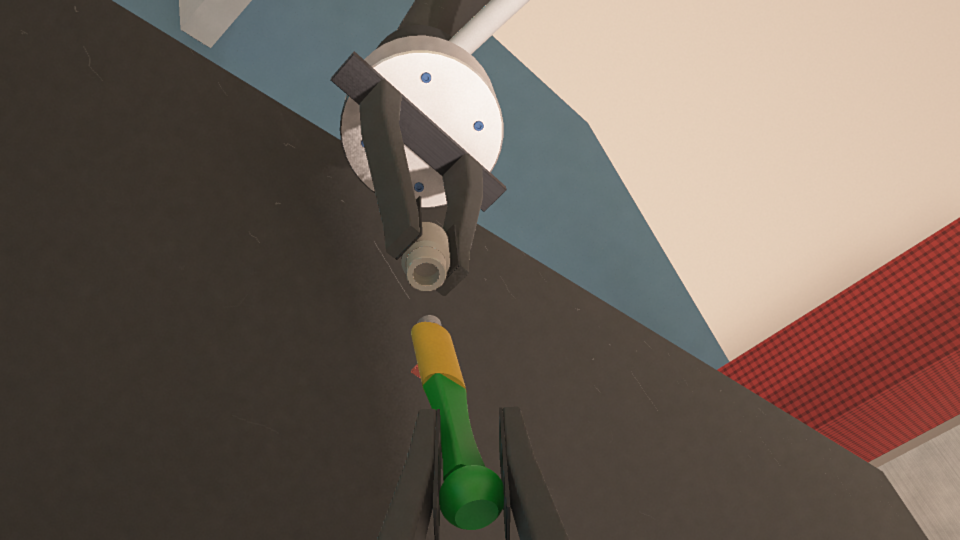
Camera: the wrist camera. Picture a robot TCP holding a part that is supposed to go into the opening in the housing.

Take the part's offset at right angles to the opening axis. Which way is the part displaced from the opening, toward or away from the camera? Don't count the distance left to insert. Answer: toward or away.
away

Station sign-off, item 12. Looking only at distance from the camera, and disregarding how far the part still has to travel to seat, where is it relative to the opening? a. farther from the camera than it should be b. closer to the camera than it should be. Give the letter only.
a

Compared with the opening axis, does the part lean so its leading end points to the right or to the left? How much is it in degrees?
7° left

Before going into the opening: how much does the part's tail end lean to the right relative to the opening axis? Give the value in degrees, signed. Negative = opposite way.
7

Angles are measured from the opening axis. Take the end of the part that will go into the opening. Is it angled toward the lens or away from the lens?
Toward the lens

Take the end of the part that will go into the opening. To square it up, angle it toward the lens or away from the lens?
Away from the lens

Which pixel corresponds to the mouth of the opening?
(426, 274)

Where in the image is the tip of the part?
(428, 324)

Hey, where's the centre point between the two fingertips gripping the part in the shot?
(469, 427)

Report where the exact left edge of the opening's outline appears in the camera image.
(413, 275)

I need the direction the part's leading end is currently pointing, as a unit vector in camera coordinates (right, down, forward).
[-0.21, -0.52, 0.82]

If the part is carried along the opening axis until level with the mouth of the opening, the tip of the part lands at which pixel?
(426, 283)

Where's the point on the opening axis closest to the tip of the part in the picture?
(427, 314)

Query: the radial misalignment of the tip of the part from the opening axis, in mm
3
